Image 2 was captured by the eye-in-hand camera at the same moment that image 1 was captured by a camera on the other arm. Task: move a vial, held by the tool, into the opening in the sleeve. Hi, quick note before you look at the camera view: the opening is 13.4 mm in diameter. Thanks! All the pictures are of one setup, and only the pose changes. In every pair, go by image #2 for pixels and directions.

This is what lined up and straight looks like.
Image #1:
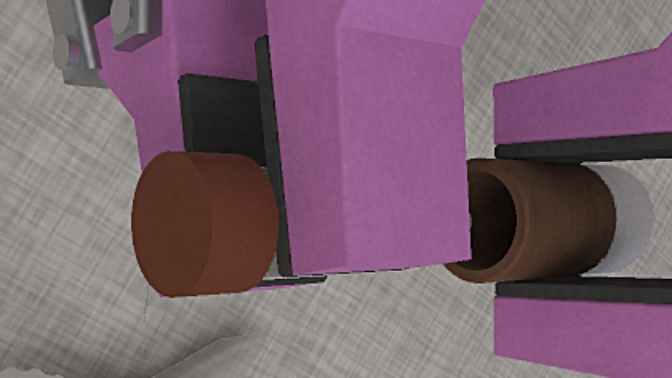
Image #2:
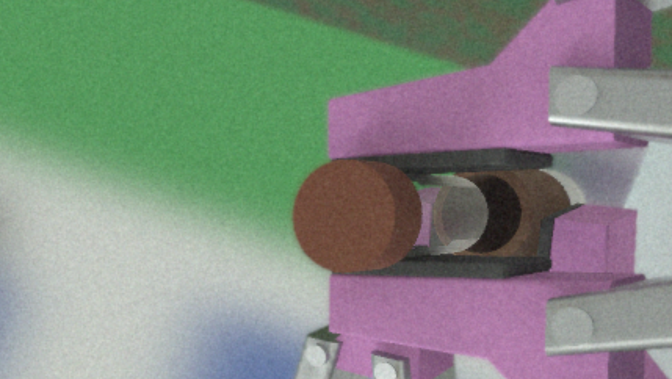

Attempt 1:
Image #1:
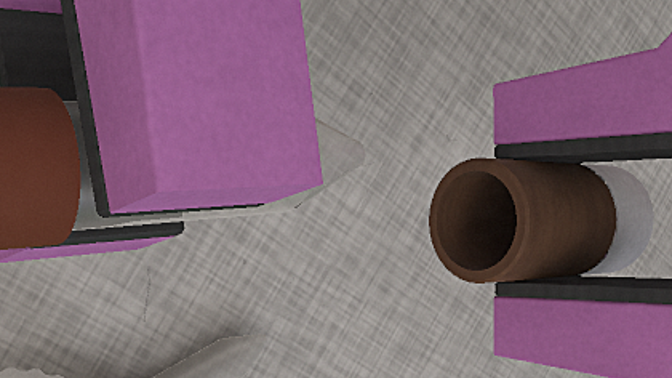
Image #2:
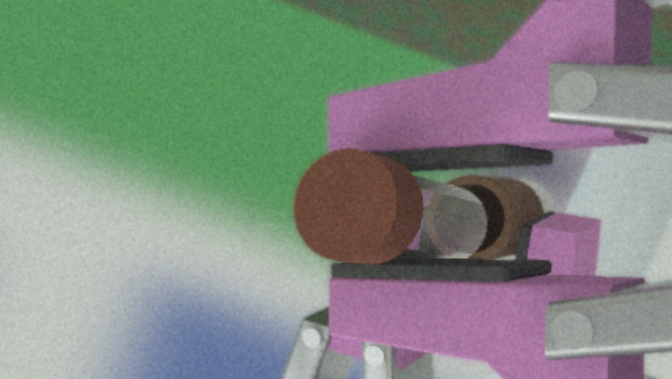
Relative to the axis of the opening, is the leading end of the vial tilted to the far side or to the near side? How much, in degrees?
2.6° to the near side

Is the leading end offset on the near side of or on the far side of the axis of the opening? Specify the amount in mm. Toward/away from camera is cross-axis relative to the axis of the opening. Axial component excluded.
7.7 mm to the near side

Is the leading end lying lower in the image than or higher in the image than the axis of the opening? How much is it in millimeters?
2.0 mm lower
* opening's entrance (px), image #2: [468, 218]
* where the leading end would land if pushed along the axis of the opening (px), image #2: [511, 227]
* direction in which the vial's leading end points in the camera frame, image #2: [0.65, 0.02, 0.76]

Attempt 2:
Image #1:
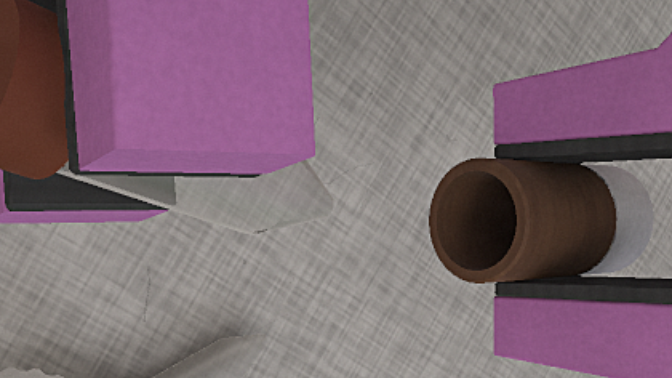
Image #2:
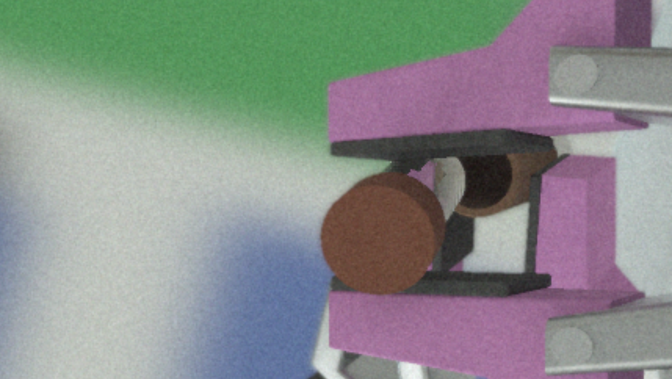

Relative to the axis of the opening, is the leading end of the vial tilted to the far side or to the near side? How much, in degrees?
11.8° to the far side

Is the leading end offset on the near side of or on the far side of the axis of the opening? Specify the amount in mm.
3.2 mm to the near side

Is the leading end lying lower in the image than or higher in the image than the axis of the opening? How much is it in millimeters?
3.1 mm higher
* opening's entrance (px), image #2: [476, 174]
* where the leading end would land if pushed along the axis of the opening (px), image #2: [489, 155]
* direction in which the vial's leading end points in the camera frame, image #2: [0.46, -0.31, 0.83]

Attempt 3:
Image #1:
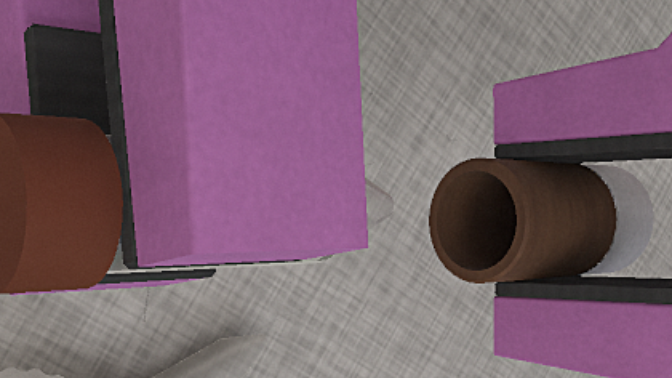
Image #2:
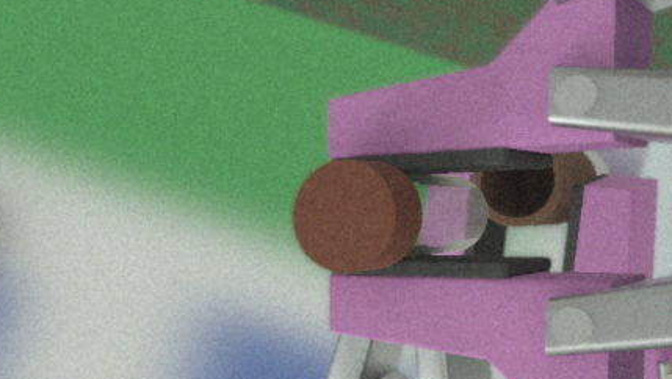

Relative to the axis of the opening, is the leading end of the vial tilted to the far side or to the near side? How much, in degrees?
0.0°

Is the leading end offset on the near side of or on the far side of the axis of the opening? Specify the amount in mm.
1.3 mm to the near side

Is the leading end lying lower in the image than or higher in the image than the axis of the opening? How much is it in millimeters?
5.8 mm lower
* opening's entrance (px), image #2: [516, 182]
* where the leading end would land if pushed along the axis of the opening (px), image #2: [521, 213]
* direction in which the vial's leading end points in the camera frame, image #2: [0.66, -0.06, 0.75]
